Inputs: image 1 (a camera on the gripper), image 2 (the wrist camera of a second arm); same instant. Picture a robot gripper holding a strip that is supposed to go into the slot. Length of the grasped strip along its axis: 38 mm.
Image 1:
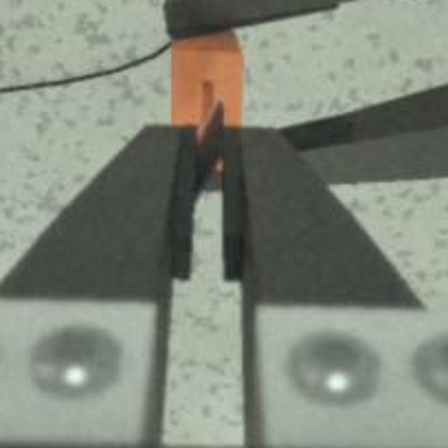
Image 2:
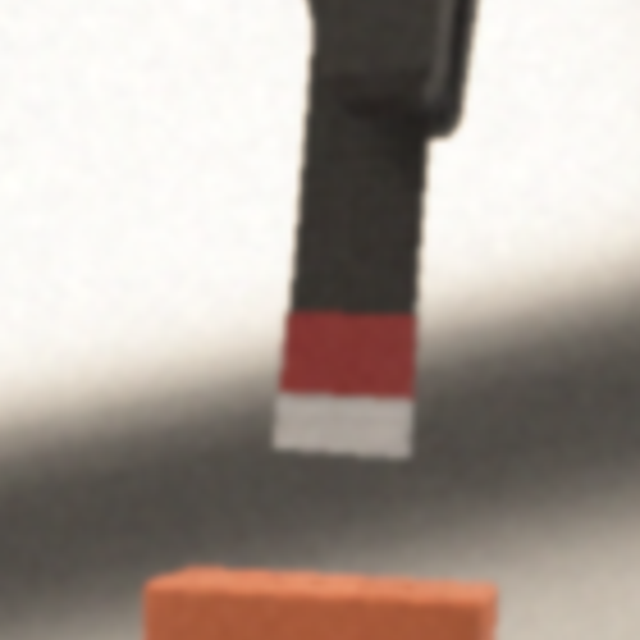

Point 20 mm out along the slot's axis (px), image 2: [336, 308]
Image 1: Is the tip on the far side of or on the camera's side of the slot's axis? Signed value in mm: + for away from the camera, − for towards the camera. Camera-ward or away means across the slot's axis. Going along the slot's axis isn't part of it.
-1
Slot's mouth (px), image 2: [326, 583]
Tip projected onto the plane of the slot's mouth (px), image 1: [205, 109]
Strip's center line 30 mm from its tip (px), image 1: [204, 169]
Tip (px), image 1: [206, 123]
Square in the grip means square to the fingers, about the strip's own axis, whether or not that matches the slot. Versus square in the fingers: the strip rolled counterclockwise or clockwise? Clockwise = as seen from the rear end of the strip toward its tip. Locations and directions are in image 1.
Clockwise
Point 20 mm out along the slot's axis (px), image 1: [209, 142]
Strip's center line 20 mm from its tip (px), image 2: [362, 177]
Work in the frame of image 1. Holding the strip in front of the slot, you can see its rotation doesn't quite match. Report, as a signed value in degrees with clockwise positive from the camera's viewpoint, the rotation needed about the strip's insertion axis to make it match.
-28 degrees
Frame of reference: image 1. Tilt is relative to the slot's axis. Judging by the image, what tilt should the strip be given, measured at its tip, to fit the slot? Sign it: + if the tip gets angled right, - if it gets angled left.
-2°
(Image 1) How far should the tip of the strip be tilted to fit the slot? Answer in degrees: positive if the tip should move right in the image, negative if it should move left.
-2°
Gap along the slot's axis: 10 mm
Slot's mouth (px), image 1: [206, 112]
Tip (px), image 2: [339, 452]
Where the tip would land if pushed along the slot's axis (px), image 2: [334, 583]
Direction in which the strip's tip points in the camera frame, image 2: [-0.08, 1.00, 0.04]
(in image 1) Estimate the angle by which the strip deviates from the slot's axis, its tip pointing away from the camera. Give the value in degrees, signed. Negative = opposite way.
+3
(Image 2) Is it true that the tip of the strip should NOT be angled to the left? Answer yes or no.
yes
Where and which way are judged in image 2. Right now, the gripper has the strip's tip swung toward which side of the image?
Left
